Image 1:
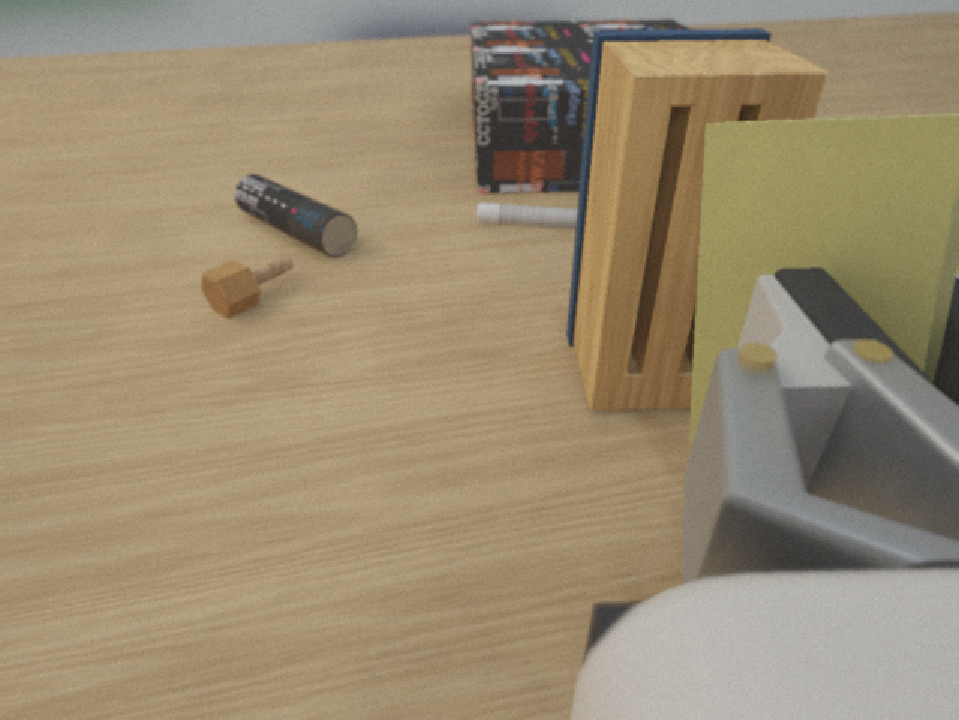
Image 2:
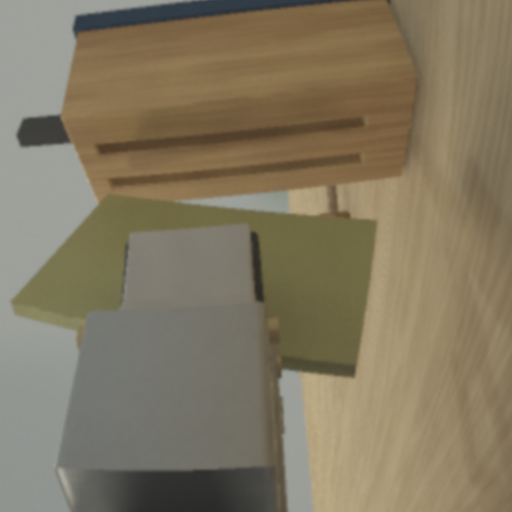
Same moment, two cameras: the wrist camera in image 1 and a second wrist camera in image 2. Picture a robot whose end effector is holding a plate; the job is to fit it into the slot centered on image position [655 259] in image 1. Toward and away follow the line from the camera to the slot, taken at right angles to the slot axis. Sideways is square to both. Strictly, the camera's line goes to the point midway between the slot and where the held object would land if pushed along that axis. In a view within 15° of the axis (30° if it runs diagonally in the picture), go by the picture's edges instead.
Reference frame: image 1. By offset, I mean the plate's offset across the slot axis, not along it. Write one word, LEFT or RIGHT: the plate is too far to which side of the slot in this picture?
RIGHT
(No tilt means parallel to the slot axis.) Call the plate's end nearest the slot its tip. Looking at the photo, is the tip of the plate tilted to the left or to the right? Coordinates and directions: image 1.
To the left.
